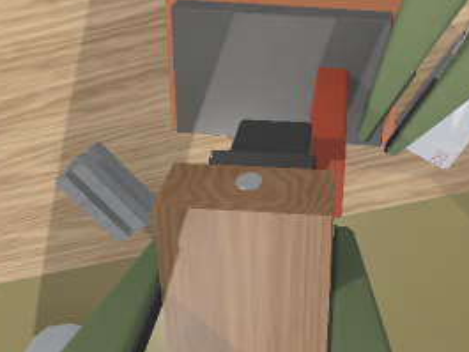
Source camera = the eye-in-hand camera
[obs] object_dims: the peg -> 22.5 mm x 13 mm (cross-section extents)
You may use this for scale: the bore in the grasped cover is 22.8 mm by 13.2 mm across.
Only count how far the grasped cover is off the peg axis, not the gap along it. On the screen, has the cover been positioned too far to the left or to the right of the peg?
It has been positioned too far to the left.
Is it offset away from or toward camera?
Toward
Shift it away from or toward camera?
Away
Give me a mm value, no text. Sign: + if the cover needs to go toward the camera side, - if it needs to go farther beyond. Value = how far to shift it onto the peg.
-6
